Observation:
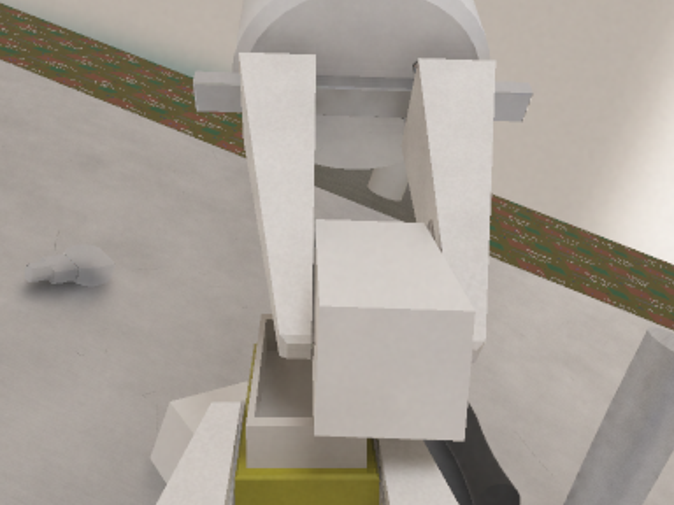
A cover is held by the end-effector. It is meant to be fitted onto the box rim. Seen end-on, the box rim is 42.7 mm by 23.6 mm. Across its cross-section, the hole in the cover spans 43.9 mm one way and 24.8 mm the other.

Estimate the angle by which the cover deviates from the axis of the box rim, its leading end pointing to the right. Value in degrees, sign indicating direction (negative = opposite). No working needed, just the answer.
-2

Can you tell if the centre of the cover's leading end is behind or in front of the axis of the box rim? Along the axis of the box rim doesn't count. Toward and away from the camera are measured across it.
in front

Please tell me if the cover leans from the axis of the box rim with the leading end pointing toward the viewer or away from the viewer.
toward

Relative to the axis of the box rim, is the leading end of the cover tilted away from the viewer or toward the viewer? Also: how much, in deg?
2° toward

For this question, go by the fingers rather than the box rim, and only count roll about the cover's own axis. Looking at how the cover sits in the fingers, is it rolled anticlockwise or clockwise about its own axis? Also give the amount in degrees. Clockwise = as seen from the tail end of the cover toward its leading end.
0°

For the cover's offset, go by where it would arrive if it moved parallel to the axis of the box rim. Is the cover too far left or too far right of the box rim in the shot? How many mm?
Right, 15.3 mm

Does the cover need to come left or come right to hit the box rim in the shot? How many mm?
Left, 15.3 mm

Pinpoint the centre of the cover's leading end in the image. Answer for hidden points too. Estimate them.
[374, 367]

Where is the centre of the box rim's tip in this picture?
[306, 361]

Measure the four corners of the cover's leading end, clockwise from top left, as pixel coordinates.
[311, 314], [417, 317], [464, 442], [314, 437]

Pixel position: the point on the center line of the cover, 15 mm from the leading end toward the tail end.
[378, 303]

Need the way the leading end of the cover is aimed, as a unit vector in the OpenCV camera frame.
[-0.03, 0.99, 0.16]

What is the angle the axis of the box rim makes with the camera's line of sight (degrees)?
57

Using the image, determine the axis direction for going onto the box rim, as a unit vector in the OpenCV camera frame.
[0.01, 0.98, 0.19]

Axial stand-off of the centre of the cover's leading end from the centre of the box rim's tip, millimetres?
1.5 mm

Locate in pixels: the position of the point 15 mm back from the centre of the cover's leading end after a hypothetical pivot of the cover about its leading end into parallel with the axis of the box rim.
[375, 304]

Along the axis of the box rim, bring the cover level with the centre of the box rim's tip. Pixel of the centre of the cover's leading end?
[374, 373]
